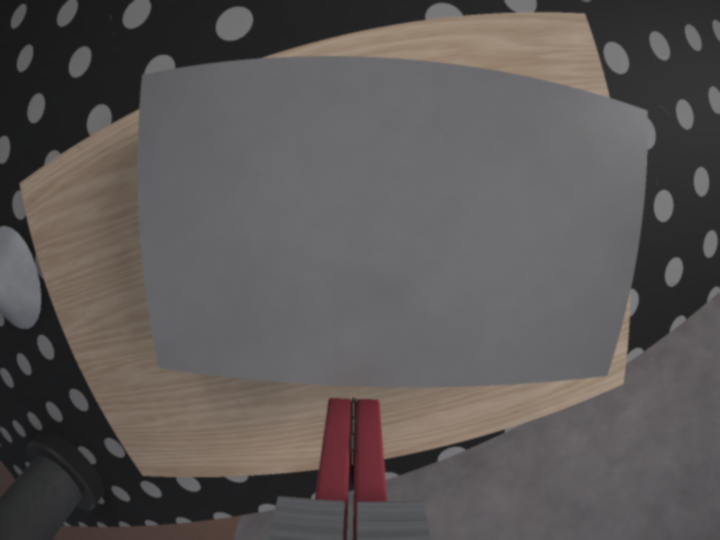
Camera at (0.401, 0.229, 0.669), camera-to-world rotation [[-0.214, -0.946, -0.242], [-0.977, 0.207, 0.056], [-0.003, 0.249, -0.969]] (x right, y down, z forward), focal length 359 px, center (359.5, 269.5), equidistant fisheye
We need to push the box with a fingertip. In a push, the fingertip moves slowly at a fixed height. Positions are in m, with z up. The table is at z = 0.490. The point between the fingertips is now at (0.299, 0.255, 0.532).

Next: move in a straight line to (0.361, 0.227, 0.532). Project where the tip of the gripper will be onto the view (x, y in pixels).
(387, 278)

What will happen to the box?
It slides along with almost no turn.
